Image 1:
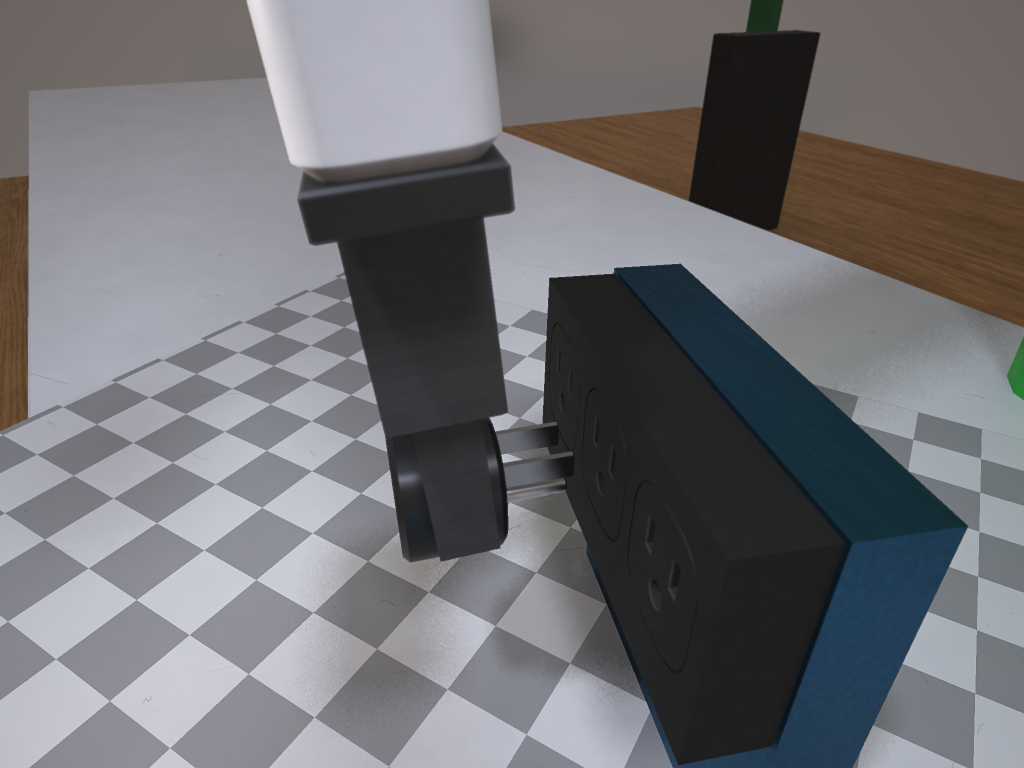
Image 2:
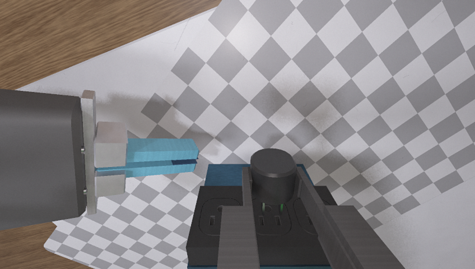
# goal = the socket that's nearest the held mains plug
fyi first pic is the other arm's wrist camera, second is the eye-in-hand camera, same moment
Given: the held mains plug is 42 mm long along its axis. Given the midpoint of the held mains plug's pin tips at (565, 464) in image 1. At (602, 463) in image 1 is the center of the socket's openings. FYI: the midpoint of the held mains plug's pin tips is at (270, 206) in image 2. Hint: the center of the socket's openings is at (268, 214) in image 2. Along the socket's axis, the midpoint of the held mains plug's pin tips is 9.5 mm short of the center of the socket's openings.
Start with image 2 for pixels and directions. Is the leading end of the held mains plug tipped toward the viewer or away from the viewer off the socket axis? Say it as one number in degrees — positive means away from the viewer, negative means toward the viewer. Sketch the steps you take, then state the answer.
If it were straight, the held mains plug would be seen about 42° from end-on
It's seen about 44° from end-on
Its rear end leans 44 - 42 = 2° away from the viewer, so its leading end points toward the viewer
Answer: -2

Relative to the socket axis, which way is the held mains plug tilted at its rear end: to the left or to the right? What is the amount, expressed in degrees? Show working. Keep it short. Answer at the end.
Leading end at (270, 206)
30 mm back along its center line: (272, 174)
If it were straight, that would be at (273, 175)
The difference has a component of 2.1 px to the left
At about 1.49 px/mm, that's 2.1 / 1.49 = 1.4 mm
Its rear end leans asin(1.4 / 30) = 3° that way, so its leading end points to the right
Answer: 3° left

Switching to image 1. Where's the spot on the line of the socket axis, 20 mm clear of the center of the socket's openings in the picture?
(524, 472)

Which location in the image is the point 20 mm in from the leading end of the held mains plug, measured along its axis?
(486, 478)

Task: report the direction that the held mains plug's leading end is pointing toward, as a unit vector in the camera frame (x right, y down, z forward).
[0.97, -0.14, 0.19]

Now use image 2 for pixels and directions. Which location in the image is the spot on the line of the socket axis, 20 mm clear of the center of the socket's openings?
(270, 196)

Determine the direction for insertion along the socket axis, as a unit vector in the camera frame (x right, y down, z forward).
[-0.01, 0.88, 0.47]

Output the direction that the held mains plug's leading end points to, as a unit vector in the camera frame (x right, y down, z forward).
[0.03, 0.90, 0.43]

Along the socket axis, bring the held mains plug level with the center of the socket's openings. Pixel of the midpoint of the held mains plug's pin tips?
(269, 215)

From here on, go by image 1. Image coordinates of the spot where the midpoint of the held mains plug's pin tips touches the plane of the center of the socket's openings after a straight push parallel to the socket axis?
(602, 460)

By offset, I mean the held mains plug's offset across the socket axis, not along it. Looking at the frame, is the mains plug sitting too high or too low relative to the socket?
Too high

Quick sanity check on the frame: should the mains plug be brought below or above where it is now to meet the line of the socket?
Below
